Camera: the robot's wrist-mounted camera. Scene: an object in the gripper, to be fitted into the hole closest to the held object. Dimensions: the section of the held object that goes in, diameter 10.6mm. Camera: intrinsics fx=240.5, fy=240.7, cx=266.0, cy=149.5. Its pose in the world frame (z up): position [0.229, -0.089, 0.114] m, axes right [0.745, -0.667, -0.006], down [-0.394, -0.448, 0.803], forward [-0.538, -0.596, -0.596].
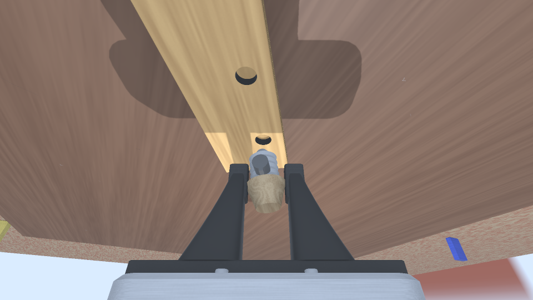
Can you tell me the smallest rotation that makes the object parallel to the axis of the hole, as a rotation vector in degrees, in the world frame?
[-4, -5, 0]

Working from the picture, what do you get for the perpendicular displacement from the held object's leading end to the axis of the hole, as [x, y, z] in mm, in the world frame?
[-6.8, -8.2, 0.0]

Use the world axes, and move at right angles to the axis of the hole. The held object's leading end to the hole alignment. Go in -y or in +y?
-y

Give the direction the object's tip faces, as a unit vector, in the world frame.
[-0.08, 0.08, -0.99]

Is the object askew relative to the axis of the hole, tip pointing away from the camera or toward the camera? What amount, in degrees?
0°

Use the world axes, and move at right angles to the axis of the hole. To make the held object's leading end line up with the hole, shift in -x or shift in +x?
-x

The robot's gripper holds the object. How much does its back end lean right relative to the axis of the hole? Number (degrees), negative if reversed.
6

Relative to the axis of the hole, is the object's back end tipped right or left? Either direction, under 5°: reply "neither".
right

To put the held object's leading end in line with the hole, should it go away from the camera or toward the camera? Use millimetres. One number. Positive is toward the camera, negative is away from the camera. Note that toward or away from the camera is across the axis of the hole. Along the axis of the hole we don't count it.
-11

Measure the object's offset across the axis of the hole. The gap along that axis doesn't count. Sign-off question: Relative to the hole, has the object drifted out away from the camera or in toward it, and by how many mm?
In toward the camera, 11 mm
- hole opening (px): [263, 139]
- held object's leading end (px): [261, 151]
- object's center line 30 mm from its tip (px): [267, 197]
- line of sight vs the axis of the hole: 51°
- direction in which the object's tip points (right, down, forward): [-0.10, -0.80, 0.59]
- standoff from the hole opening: 17 mm
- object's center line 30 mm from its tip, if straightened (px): [261, 197]
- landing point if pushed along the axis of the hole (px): [262, 129]
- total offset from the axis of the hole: 11 mm
